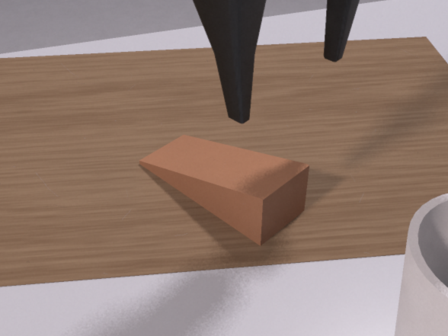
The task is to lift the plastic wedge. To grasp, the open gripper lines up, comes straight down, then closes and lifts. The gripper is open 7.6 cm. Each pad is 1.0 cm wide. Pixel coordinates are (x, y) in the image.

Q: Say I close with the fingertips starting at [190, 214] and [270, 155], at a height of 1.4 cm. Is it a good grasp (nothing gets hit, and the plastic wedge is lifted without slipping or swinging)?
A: Yes.
